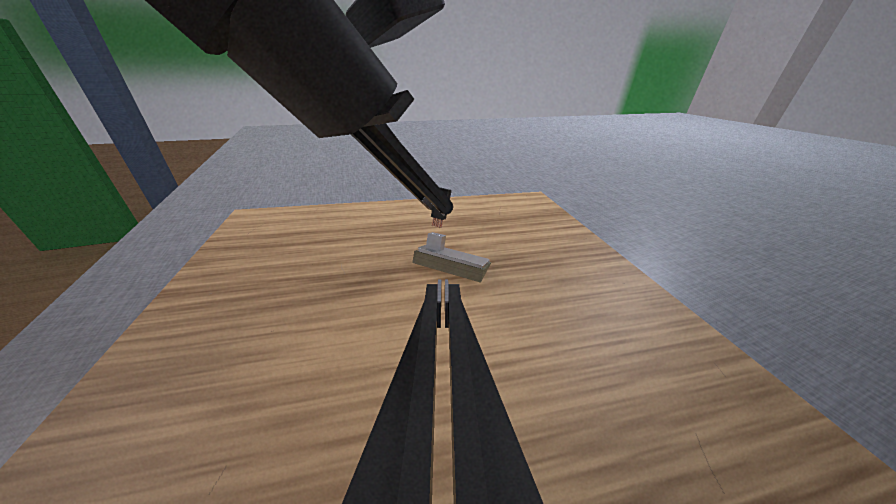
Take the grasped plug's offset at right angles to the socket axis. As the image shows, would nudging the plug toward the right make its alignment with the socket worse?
No
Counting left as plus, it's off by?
1.6 mm
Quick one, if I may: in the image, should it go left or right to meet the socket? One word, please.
right
